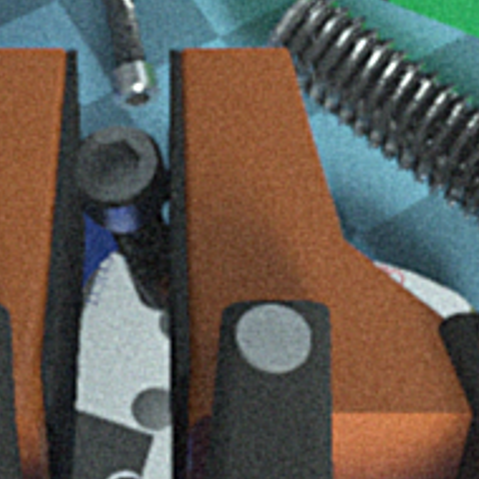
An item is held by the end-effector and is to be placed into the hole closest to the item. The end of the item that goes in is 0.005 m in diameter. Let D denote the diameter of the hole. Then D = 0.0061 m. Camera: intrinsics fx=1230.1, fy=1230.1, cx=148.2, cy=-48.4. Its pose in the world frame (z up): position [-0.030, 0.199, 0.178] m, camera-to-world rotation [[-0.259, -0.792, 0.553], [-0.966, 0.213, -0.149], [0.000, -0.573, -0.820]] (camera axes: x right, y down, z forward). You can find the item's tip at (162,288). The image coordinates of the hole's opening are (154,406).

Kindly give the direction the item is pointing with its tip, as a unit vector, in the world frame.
[-0.09, -0.14, -0.99]
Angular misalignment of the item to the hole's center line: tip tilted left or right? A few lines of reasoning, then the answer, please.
Tip at (162,288)
20 mm back along its center line: (127,196)
If it were straight, that would be at (164,206)
The difference has a component of 36.5 px left
At about 11.82 px/mm, that's 36.5 / 11.82 = 3.1 mm
Its rear end leans asin(3.1 / 20) = 9° that way, so its tip points right
=> right
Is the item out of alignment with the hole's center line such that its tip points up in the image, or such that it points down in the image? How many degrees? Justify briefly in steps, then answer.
Tip at (162,288)
20 mm back along its center line: (127,196)
If it were straight, that would be at (164,206)
The difference has a component of 10.4 px up in the image
At about 11.06 px/mm, that's 10.4 / 11.06 = 0.9 mm
Its rear end leans asin(0.9 / 20) = 3° that way, so its tip points down in the image
=> 3° down
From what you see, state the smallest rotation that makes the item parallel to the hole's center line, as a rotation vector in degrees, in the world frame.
[8, -5, 0]
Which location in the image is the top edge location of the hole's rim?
(154,381)
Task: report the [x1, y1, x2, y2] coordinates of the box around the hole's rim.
[130, 381, 178, 430]
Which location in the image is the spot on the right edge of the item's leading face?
(186,287)
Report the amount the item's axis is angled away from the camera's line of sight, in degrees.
24
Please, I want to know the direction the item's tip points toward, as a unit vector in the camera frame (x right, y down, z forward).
[0.15, 0.60, 0.78]
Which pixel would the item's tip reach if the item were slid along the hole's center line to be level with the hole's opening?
(159,408)
